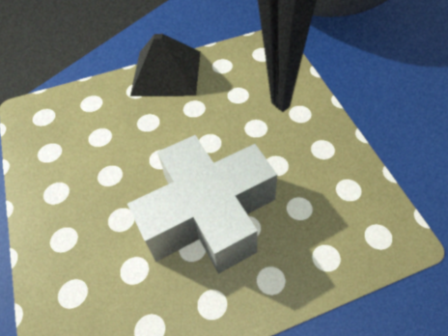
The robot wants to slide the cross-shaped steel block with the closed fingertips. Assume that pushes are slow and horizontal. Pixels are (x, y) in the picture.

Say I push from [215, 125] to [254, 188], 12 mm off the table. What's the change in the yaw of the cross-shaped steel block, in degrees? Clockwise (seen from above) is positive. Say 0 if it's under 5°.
24
